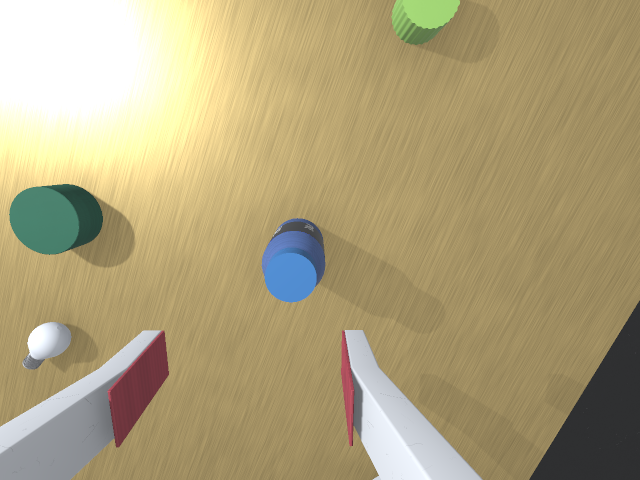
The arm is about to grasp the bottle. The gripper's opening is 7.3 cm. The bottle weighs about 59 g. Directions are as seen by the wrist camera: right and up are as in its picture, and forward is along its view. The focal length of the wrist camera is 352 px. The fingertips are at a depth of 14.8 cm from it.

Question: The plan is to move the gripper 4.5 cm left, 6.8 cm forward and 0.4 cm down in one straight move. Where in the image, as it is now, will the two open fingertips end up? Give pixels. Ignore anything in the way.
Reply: [142, 323] and [262, 323]

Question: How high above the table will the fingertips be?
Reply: 6.2 cm

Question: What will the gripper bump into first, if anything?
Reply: Nothing

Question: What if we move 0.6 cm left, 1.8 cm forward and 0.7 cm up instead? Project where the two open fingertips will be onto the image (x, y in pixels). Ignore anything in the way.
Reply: [171, 325] and [327, 325]

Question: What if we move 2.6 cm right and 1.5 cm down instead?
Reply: [228, 388] and [402, 387]

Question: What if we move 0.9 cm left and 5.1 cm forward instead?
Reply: [190, 323] and [319, 323]

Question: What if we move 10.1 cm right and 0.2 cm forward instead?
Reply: [407, 351] and [578, 350]
